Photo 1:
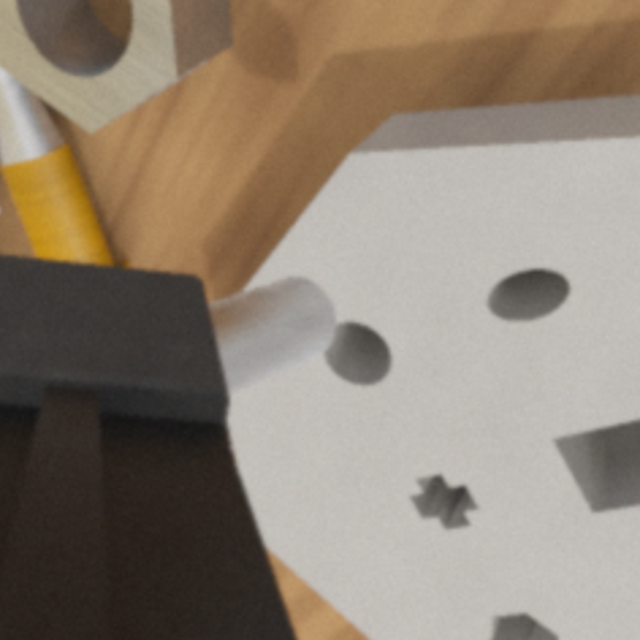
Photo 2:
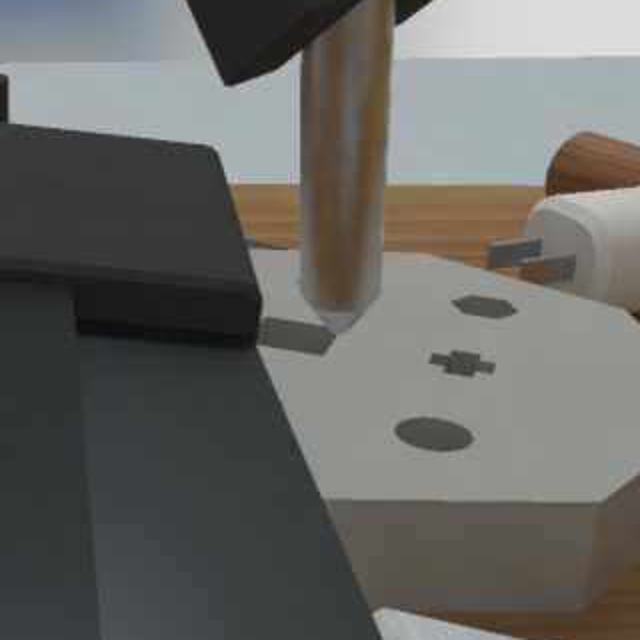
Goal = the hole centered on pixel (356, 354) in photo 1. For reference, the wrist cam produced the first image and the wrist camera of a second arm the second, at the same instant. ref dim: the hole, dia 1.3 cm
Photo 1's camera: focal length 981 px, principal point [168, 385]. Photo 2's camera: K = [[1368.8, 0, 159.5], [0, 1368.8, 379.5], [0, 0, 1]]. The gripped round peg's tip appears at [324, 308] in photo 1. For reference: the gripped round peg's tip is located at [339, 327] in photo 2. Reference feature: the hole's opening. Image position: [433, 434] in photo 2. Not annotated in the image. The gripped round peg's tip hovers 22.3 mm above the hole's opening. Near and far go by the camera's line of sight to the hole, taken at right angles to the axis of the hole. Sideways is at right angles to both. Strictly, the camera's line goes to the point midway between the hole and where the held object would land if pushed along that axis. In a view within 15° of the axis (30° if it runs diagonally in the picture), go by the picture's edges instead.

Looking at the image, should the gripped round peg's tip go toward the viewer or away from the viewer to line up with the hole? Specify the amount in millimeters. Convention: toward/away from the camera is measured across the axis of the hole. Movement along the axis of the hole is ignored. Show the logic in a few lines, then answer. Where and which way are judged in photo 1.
Photo 1: tip at [324, 308], hole at [356, 354]
Photo 2: tip at [339, 327], hole at [433, 434]
Let g be the gap along the axis, d the offset away from photo 1's camera, and s the offset to the right in photo 1
s ≈ -8.6 mm
In photo 1 it looks -2.6 mm out along the axis: 0.61 g + 0.79 d + 0.03 s = -2.6
In photo 2 it looks 14.0 mm out along the axis: 0.91 g + 0.14 d + 0.4 s = 14.0
Solving: g = 22.3 mm, d = -20.2 mm
=> 20.2 mm away
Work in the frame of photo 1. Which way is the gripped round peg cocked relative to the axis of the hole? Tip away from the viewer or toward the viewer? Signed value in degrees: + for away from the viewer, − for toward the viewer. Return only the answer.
7
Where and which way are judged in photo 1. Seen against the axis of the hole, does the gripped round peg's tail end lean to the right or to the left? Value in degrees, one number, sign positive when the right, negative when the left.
-14
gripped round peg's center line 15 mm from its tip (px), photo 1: [268, 330]
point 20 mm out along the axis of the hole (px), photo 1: [310, 414]
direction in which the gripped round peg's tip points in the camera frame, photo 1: [0.63, -0.26, 0.73]
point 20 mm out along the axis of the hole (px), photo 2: [449, 321]
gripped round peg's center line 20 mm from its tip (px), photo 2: [342, 214]
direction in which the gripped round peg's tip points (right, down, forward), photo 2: [0.06, 0.78, 0.62]
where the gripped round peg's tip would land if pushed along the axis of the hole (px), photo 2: [325, 459]
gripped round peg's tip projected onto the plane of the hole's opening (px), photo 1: [379, 245]
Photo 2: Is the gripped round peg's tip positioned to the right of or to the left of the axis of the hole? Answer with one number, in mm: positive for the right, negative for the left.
-16.6
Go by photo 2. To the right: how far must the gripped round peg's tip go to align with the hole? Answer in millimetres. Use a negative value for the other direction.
16.6
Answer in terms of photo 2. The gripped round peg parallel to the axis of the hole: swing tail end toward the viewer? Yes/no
no
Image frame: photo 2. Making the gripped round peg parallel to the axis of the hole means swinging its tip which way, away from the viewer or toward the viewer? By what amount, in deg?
16° toward
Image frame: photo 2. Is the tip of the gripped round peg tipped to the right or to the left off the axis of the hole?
right
